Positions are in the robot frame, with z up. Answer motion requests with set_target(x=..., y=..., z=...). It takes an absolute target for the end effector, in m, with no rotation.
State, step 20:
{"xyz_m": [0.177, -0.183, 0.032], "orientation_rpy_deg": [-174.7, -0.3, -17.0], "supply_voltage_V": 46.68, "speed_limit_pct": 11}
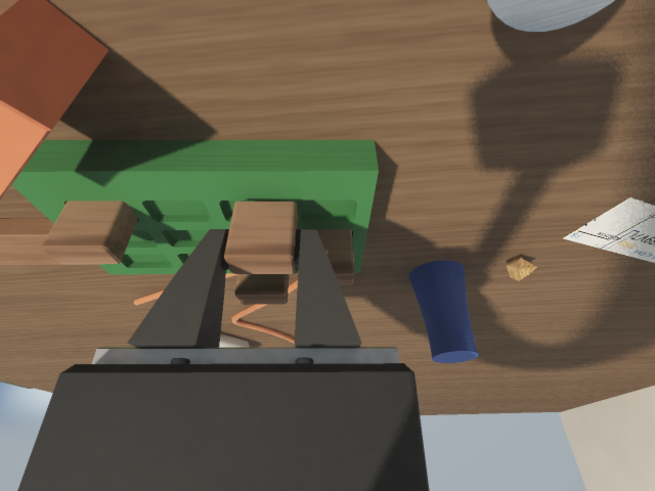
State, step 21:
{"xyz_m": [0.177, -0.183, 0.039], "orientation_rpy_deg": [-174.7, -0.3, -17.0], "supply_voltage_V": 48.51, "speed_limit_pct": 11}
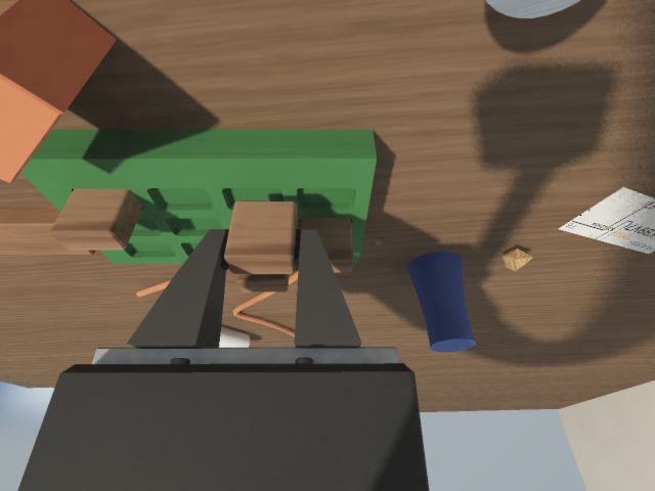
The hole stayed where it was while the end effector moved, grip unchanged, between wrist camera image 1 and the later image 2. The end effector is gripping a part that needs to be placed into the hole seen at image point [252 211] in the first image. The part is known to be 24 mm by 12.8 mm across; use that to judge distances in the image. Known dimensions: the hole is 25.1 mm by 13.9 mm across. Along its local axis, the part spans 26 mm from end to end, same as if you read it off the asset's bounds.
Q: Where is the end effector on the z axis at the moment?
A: 0.039 m
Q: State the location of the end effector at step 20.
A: [0.177, -0.183, 0.032]
